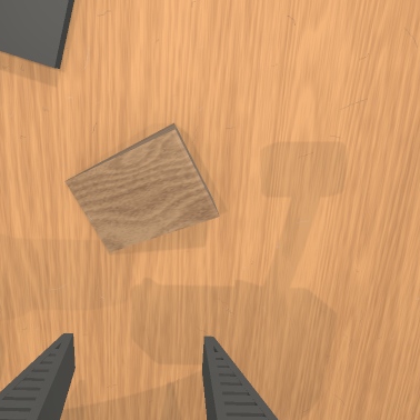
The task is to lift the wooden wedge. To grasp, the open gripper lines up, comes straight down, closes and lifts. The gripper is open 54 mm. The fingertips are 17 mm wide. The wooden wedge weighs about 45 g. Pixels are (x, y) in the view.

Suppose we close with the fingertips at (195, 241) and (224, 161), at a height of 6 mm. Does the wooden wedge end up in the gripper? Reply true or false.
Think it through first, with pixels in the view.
Way in: clear.
The fingers overlap it by 27 mm from their tips.
They meet a corner or a slope.
That's too steep for friction to hold.
Answer: false
